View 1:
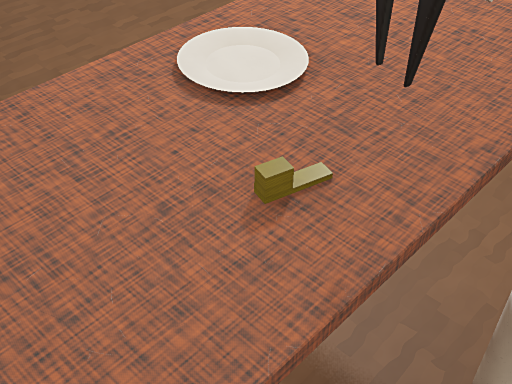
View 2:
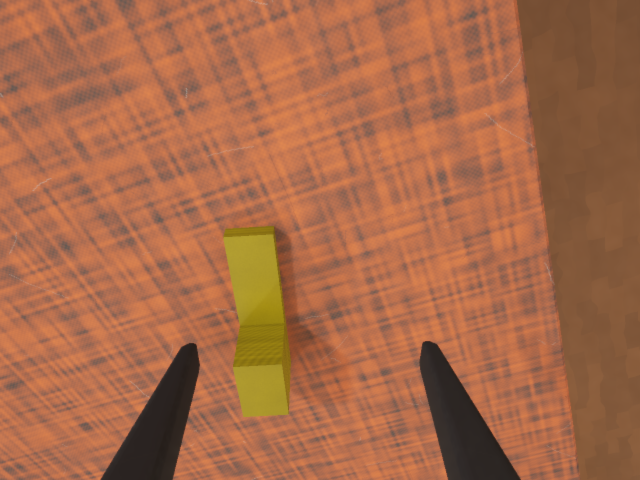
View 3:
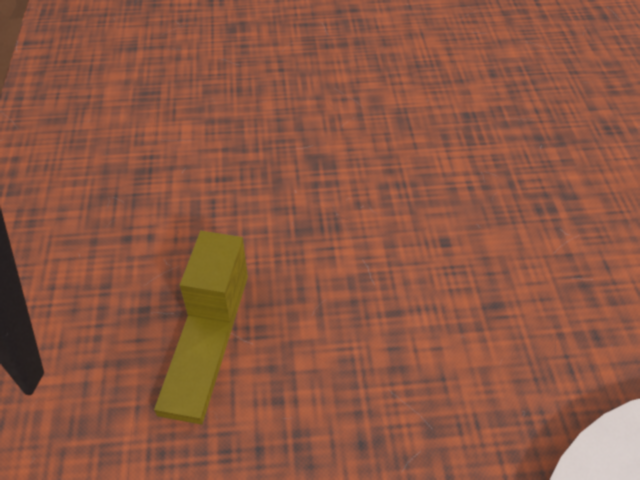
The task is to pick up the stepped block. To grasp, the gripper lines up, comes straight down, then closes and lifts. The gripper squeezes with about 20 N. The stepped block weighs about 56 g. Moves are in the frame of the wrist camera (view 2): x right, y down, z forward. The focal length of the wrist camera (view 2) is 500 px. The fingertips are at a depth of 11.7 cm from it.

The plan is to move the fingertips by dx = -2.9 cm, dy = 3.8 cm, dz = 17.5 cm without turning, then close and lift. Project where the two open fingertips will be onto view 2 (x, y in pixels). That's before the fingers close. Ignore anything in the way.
[220, 351] and [310, 350]

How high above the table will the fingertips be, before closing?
2.4 cm

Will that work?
Yes.

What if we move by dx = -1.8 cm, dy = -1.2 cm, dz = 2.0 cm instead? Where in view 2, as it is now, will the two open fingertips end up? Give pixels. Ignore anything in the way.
[150, 293] and [341, 292]

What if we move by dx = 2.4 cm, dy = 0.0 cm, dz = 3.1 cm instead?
[305, 330] and [480, 329]

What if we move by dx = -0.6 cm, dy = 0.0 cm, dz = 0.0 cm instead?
[173, 355] and [396, 353]

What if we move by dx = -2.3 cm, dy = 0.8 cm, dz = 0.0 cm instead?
[100, 388] and [324, 386]

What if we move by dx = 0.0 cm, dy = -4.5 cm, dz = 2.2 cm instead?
[218, 174] and [404, 173]

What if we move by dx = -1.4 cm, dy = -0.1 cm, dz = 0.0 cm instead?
[138, 351] and [361, 349]

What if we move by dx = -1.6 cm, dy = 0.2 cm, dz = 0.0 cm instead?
[128, 363] and [351, 361]

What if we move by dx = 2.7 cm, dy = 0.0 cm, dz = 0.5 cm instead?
[313, 350] and [525, 348]
